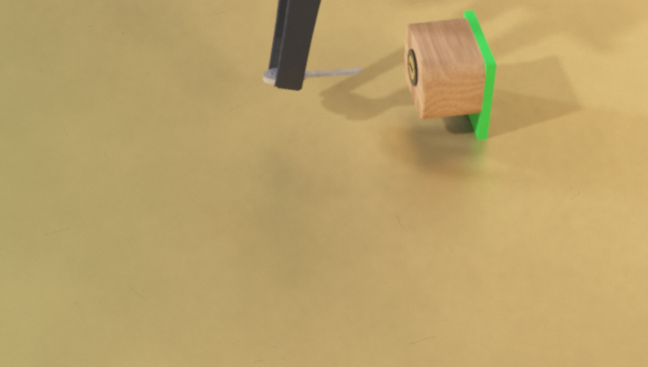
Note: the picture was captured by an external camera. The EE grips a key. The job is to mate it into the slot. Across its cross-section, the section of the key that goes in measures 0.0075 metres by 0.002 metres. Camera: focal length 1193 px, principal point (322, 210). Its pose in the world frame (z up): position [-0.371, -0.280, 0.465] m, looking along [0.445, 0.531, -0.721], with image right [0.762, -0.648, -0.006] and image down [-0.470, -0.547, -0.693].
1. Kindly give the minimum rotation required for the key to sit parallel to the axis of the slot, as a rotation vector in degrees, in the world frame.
[1, 2, 7]
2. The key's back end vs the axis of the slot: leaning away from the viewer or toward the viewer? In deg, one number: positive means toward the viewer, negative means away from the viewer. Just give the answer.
-7
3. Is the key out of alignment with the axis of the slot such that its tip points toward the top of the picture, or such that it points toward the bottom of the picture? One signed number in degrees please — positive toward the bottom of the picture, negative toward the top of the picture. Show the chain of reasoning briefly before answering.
Tip at (362, 70)
50 mm back along its center line: (273, 76)
If it were straight, that would be at (274, 80)
The difference has a component of 4.4 px toward the top of the picture
At about 1.81 px/mm, that's 4.4 / 1.81 = 2.4 mm
Its back end leans asin(2.4 / 50) = 3° that way, so its tip points toward the bottom of the picture
Final answer: 3
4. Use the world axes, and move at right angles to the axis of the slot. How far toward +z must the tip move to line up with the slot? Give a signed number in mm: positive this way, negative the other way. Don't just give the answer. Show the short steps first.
Move toward the bottom of the picture ≈ 1.4 mm, along [-0.33, -0.55, -0.76]
Move away from the viewer ≈ -2.1 mm, along [0.39, 0.66, -0.64]
z: 1.4 × -0.76 + -2.1 × -0.64 = 0.3 mm
Final answer: 0.3
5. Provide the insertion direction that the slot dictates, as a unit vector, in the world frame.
[0.86, -0.51, 0.00]
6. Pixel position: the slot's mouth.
(411, 67)
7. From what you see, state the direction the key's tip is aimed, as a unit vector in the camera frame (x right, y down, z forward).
[1.00, -0.06, 0.00]
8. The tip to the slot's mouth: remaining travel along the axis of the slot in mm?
27.3 mm
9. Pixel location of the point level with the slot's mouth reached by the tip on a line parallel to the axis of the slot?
(410, 65)
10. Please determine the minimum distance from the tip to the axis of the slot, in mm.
2.5 mm
